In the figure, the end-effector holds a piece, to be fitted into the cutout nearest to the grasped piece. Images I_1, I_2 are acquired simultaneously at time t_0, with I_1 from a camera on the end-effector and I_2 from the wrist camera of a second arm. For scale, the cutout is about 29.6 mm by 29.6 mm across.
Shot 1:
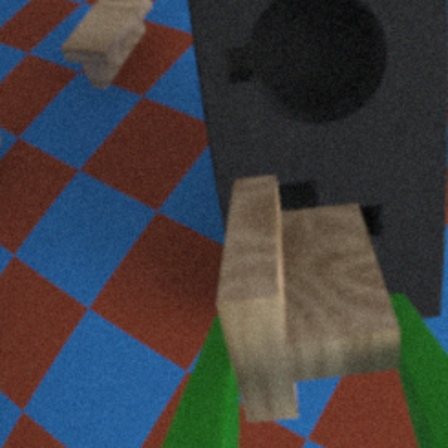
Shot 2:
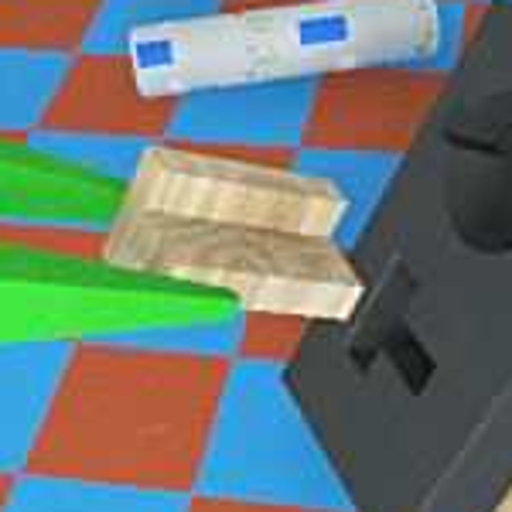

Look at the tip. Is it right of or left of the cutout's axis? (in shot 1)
Left
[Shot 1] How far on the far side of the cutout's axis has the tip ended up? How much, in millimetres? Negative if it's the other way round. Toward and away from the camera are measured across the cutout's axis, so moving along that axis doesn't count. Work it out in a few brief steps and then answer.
Shot 1: tip at (300, 226), cutout at (330, 226)
Shot 2: tip at (328, 264), cutout at (395, 342)
Let g be the gap along the axis, d the offset away from shot 1's camera, and s the offset to the right in shot 1
s ≈ -7.8 mm
In shot 1 it looks -1.7 mm out along the axis: 0.48 g + 0.87 d + 0.05 s = -1.7
In shot 2 it looks 16.9 mm out along the axis: 0.76 g + 0.36 d - 0.53 s = 16.9
Solving: g = 23.7 mm, d = -14.6 mm
Answer: -14.6
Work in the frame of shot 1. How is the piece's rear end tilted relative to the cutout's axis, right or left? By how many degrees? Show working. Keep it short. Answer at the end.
Tip at (300, 226)
30 mm back along its center line: (309, 298)
If it were straight, that would be at (309, 298)
The difference has a component of 0.0 px right
At about 5.13 px/mm, that's 0.0 / 5.13 = 0.0 mm
Its rear end leans asin(0.0 / 30) = 0° that way
Answer: 0 deg
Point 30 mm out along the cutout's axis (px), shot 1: (342, 284)
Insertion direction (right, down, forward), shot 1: [-0.11, -0.50, 0.86]
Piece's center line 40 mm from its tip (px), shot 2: (177, 244)
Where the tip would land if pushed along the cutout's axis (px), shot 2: (405, 275)
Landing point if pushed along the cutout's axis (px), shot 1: (296, 187)
